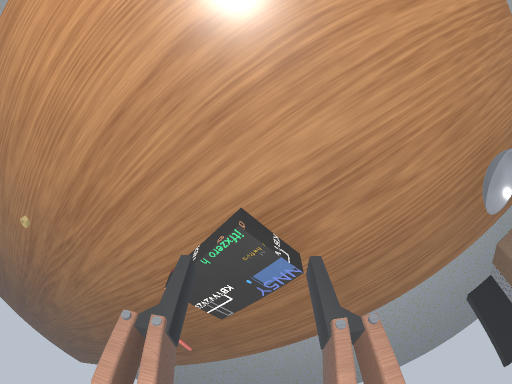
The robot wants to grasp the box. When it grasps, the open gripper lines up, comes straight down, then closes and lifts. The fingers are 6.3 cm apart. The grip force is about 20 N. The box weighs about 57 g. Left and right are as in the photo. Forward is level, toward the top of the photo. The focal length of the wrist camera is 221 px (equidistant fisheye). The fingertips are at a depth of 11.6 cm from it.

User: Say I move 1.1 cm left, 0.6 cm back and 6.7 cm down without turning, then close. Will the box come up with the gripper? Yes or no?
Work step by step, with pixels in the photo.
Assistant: Open fingertips: (200, 210) and (277, 210)
Their height above the table: 0.5 cm
Way in: clear.
The fingers overlap it by 2.0 cm from their tips.
They meet a corner or a slope.
That's too steep for friction to hold.
Answer: No
